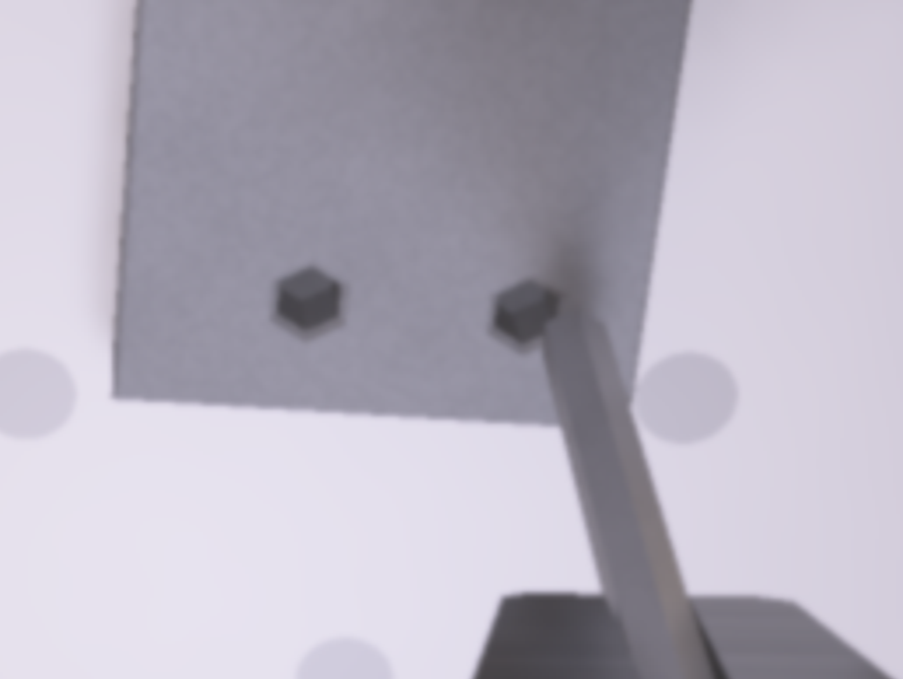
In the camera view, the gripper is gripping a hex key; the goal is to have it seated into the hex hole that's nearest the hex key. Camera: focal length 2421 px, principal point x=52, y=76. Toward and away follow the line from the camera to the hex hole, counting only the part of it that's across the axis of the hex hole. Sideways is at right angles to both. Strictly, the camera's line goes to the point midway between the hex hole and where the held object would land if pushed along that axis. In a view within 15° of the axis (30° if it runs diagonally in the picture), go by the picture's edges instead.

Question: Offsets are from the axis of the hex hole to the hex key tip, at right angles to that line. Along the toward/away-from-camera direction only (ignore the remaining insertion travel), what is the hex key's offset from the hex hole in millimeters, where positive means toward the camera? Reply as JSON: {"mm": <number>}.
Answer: {"mm": -2}
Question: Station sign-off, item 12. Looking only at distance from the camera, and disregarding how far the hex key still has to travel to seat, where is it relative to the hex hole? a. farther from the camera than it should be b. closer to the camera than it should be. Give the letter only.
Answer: a
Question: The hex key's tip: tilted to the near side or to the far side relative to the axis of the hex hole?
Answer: near side
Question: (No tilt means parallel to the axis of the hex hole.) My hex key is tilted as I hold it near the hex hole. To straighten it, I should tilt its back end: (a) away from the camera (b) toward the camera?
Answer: b
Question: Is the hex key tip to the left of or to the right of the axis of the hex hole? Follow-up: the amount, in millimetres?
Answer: right, 2 mm
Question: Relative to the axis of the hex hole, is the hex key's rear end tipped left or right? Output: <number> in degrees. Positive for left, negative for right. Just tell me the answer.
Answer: 3
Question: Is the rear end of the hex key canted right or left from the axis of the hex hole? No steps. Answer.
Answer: left
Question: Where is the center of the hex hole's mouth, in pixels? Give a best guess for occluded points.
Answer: x=527, y=315
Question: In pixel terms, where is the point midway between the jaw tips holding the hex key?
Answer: x=639, y=618
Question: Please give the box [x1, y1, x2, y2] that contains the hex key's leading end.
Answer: [541, 308, 605, 365]
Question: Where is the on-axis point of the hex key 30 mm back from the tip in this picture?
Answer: x=647, y=605
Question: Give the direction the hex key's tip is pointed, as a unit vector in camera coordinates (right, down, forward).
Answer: [0.05, -0.41, 0.91]
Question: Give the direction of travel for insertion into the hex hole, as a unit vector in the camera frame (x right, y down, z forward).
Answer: [0.03, -0.33, 0.94]
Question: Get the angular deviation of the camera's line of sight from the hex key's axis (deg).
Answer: 32 degrees
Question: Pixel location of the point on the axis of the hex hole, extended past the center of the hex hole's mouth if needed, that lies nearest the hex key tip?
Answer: x=531, y=327
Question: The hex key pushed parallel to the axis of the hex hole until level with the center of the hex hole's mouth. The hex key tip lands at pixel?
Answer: x=568, y=325
